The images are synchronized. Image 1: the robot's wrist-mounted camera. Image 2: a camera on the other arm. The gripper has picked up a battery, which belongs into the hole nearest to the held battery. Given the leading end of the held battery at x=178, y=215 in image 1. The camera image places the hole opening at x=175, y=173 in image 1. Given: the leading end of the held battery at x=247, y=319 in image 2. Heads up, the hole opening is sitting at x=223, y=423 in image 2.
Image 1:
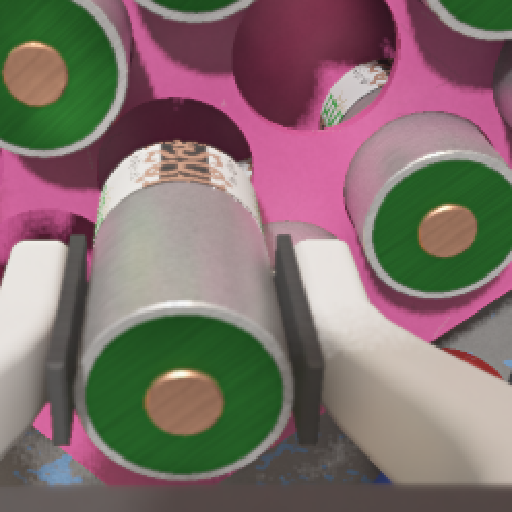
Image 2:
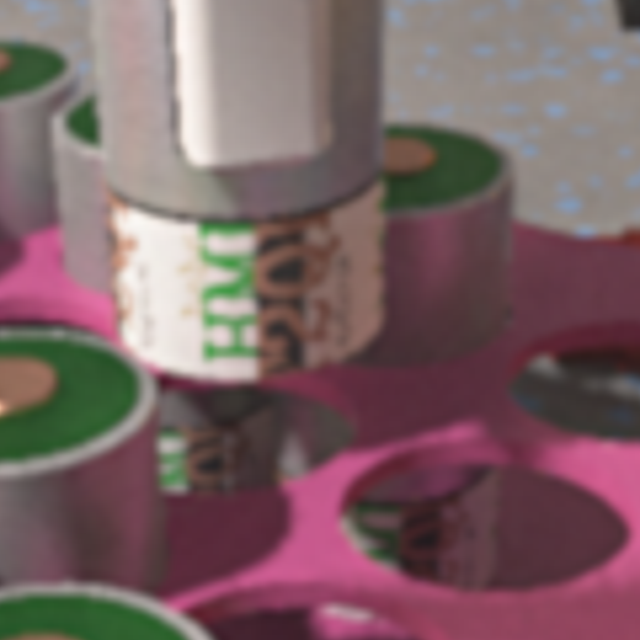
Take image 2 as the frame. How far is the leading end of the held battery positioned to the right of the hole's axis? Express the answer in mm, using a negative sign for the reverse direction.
3

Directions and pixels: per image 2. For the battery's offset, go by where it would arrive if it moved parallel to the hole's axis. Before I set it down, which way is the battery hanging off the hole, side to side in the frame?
Right

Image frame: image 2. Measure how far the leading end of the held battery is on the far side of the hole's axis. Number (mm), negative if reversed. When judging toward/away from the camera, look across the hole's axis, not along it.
1

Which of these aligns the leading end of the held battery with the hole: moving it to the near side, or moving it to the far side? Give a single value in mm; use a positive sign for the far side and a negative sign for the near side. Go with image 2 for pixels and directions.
-1
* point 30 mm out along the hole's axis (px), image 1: x=177, y=254
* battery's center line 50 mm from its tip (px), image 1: x=184, y=399
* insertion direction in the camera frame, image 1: [-0.01, -0.52, 0.85]
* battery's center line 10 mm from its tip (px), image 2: x=244, y=224
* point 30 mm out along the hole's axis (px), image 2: x=212, y=139
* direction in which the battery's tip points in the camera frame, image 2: [0.07, 0.83, 0.55]
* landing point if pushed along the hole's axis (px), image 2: x=250, y=417
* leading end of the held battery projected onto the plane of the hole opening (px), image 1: x=177, y=188
